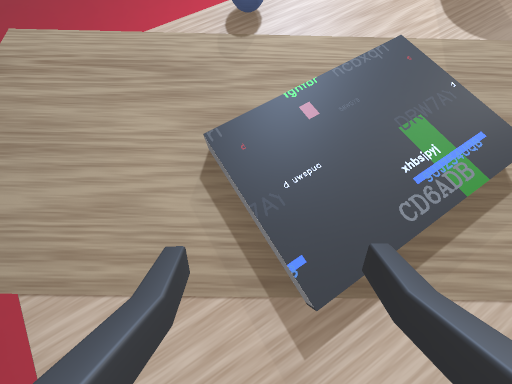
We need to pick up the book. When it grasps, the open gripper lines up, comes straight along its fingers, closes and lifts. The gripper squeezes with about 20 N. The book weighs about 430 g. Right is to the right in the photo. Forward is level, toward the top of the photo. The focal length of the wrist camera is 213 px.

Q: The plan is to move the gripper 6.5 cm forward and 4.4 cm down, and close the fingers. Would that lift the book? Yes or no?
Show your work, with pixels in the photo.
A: Open fingertips: (215, 166) and (318, 165)
Their height above the table: 1.4 cm
Way in: a finger hits the book at (335, 185).
Answer: No

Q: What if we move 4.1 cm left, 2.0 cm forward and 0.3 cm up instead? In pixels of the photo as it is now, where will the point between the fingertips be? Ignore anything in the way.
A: (180, 210)

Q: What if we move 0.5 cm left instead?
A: (264, 259)

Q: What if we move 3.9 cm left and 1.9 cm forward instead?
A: (186, 214)
